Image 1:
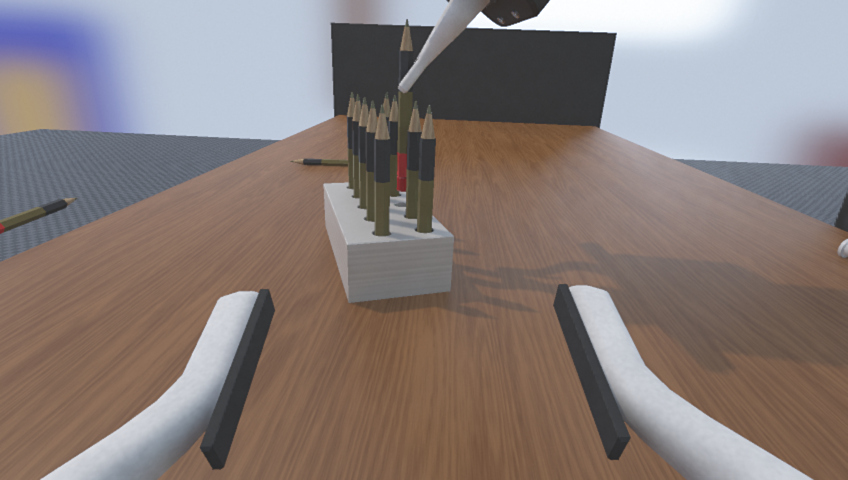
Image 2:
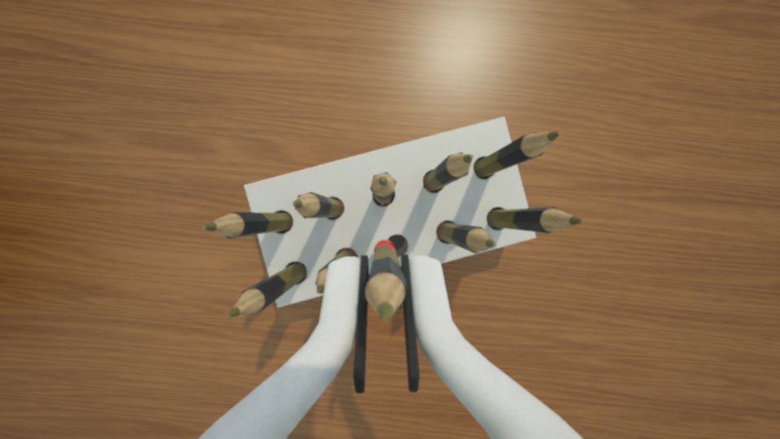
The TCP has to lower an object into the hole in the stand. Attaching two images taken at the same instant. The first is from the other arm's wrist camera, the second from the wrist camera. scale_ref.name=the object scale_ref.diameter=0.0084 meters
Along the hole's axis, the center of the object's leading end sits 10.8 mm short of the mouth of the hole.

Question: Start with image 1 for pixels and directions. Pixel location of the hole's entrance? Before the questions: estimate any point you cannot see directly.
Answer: (402, 204)
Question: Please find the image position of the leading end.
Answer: (403, 190)
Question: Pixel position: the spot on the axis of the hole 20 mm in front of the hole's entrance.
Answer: (402, 174)
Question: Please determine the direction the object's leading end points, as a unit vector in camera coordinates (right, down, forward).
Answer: [-0.04, 0.93, 0.37]
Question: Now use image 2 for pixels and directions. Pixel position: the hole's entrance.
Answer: (397, 245)
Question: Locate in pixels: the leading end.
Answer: (384, 249)
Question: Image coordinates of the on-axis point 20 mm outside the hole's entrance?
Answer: (399, 250)
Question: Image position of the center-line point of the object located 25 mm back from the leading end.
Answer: (384, 256)
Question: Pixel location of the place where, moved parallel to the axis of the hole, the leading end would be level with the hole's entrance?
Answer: (384, 246)
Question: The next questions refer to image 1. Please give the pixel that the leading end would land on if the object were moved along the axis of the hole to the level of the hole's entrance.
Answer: (403, 207)
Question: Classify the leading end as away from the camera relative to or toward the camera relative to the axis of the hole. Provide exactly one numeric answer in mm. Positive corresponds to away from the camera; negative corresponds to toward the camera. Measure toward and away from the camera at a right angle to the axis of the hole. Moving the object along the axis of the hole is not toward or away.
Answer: -5.7
